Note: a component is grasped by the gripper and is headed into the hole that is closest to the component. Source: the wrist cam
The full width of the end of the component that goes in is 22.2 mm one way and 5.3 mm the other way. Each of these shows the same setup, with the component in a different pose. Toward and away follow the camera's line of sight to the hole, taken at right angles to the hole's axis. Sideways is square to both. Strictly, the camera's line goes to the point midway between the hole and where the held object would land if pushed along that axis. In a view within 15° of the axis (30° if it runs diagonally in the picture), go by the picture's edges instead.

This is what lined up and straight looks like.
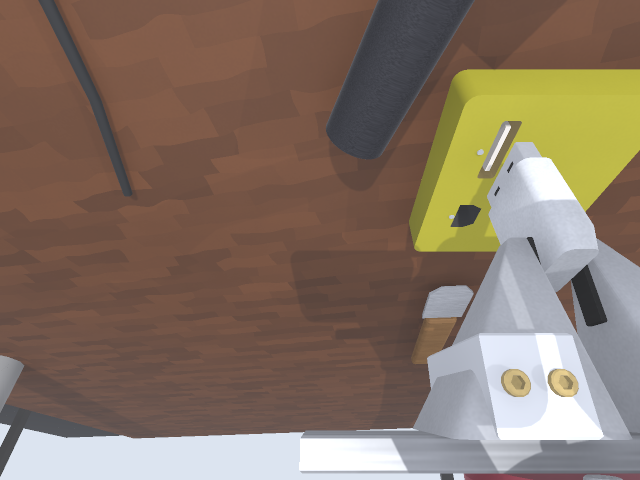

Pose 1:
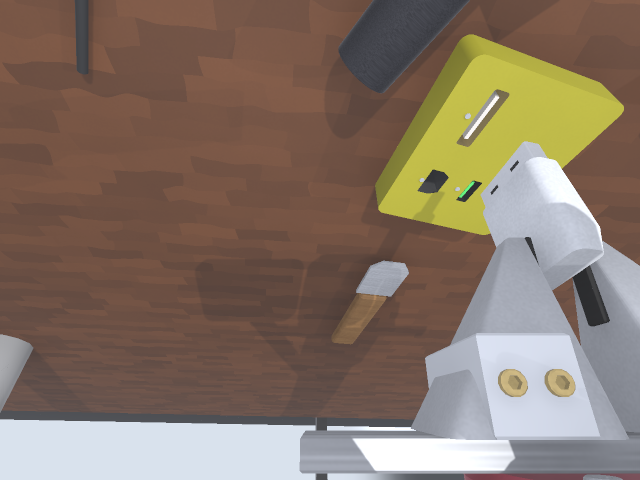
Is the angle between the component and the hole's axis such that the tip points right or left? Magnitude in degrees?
0°
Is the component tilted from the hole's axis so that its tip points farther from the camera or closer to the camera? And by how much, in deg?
0°
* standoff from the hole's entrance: 27.6 mm

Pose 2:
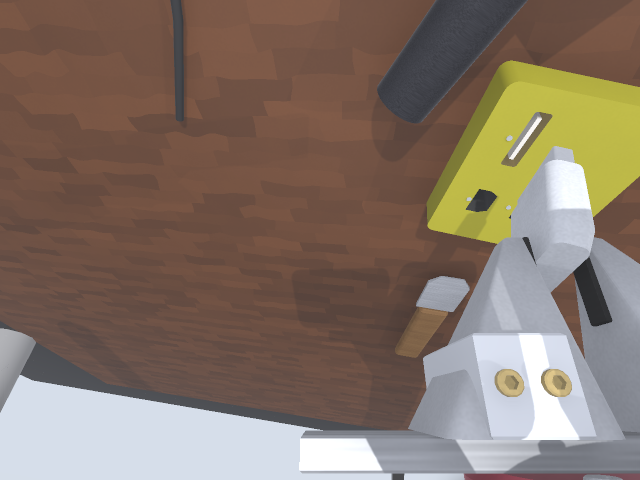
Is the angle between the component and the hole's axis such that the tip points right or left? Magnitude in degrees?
8° right
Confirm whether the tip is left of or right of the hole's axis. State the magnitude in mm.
1.3 mm right
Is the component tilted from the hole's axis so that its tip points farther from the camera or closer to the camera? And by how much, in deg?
7° farther
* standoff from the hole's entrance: 24.9 mm

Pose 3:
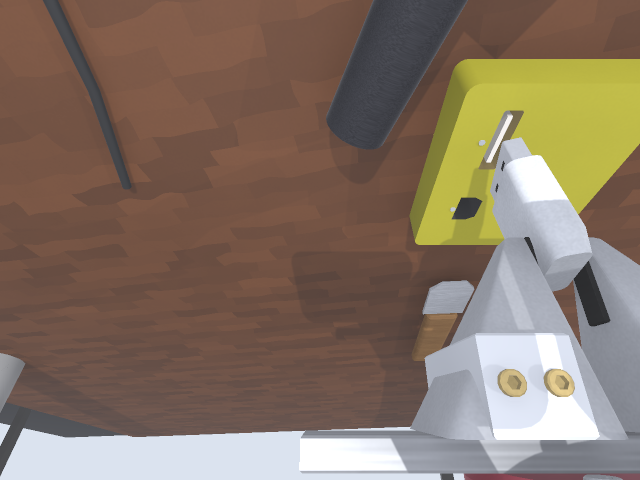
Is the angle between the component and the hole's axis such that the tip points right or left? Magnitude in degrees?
0°
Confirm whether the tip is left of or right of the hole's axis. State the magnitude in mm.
1.9 mm left
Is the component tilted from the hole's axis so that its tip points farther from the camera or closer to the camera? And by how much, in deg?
6° closer
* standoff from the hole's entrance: 11.5 mm

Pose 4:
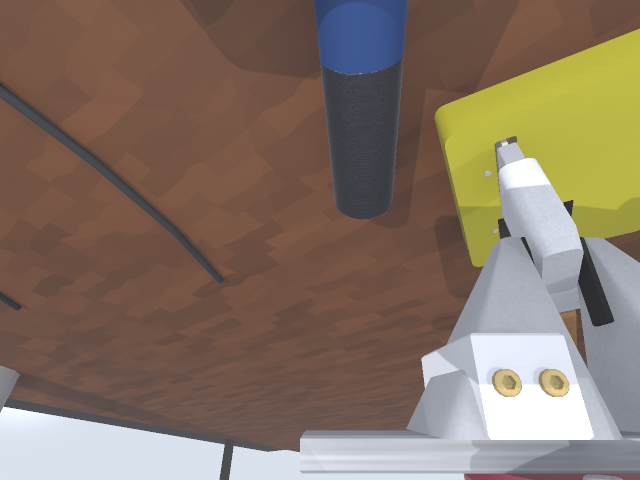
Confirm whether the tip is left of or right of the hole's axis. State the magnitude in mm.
0.3 mm left
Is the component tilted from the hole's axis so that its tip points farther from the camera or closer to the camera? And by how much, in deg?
0°
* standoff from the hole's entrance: 1.9 mm

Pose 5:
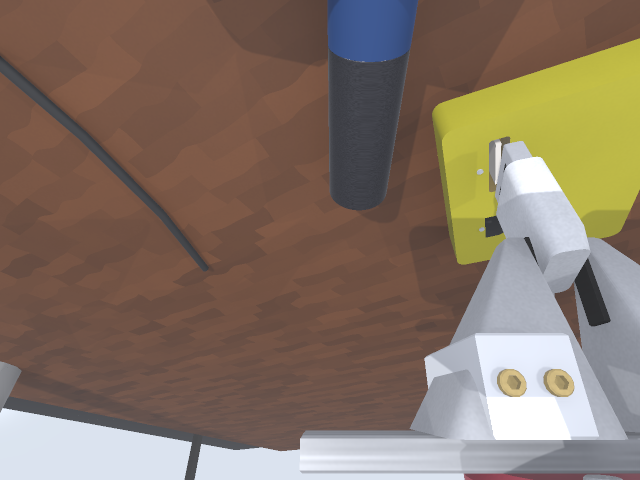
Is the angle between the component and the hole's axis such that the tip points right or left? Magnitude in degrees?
0°
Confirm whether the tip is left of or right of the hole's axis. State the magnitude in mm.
1.7 mm right
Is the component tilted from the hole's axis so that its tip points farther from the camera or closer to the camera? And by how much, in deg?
1° closer
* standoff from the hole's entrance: 5.3 mm

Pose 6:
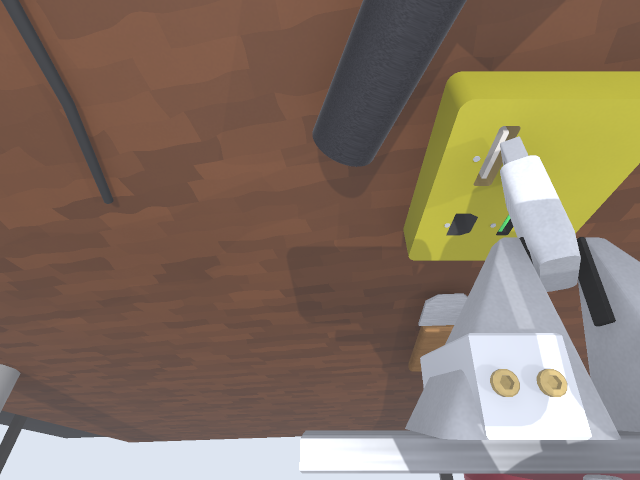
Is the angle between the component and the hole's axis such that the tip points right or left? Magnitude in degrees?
4° right
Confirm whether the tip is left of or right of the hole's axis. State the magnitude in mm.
3.5 mm right
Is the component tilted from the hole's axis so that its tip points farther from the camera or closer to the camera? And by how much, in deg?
5° closer
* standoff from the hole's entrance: 2.7 mm

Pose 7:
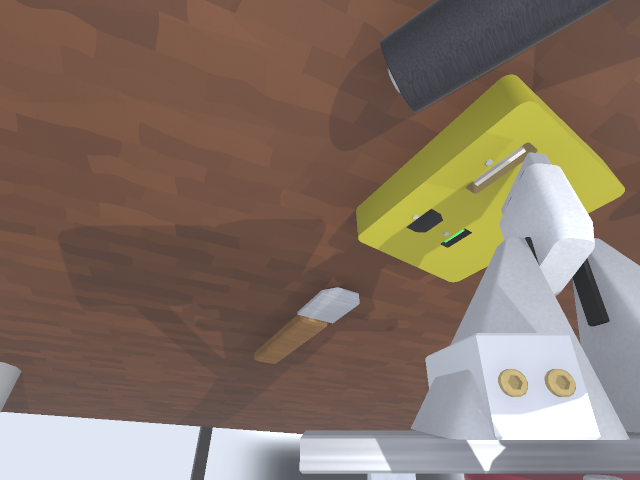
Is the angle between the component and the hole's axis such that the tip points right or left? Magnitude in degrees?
3° right
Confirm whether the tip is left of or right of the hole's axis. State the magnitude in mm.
3.7 mm right
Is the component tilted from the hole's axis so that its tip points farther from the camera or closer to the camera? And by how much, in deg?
14° farther
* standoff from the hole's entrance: 5.5 mm
